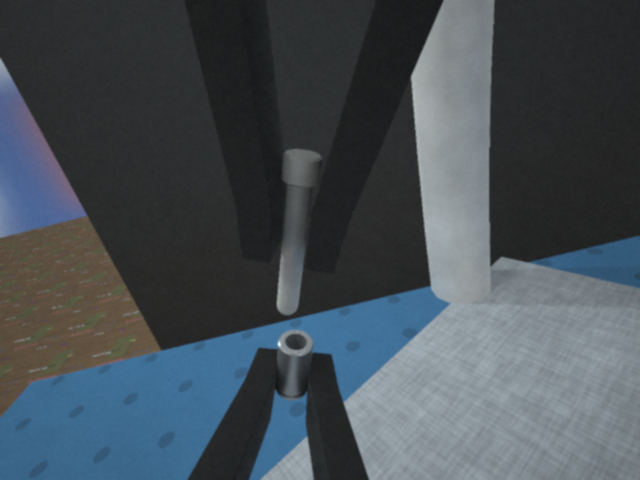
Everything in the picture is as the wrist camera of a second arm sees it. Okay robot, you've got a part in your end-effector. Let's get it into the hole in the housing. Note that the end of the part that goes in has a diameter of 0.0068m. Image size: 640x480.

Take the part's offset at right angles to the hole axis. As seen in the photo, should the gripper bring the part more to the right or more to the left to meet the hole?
It should bring it more to the right.
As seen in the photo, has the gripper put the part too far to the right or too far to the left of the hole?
It has put it too far to the left.
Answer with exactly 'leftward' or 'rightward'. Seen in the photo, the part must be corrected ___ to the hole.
rightward
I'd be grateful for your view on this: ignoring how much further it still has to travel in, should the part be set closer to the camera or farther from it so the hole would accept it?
farther
